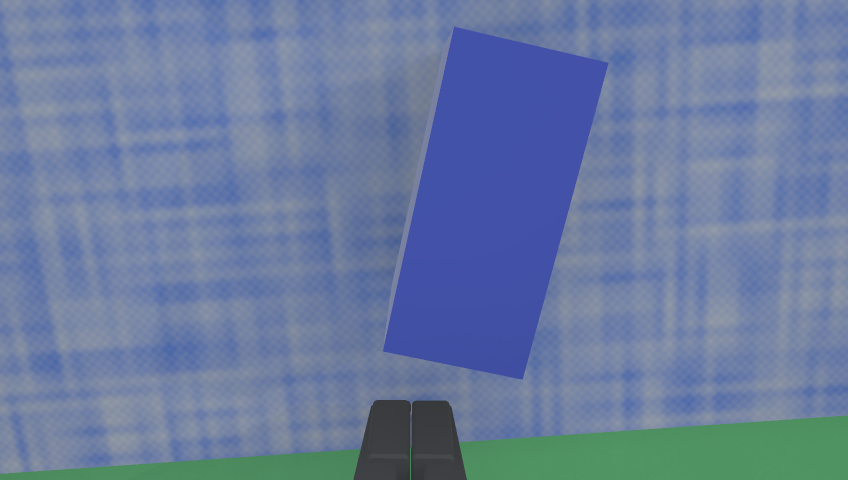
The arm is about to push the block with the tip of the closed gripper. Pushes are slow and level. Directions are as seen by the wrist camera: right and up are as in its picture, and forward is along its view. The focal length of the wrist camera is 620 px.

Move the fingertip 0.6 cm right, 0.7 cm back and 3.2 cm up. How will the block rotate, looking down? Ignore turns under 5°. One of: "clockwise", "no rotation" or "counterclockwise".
no rotation
